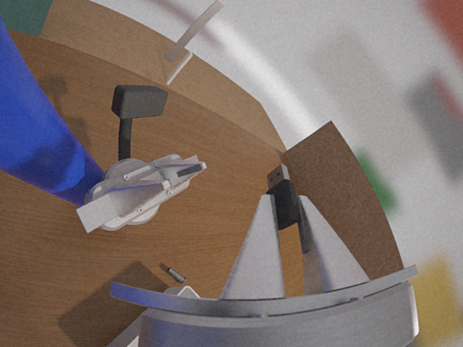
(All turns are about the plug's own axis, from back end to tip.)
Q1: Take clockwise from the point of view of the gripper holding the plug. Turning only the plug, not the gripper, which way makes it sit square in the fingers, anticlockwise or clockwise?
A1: Anticlockwise
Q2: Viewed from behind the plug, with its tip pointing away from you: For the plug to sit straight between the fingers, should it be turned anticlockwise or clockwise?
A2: Anticlockwise
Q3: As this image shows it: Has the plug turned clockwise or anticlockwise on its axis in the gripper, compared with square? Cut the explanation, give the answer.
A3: Clockwise
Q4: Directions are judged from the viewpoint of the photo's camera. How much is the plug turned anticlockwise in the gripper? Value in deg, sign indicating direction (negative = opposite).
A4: -31.2
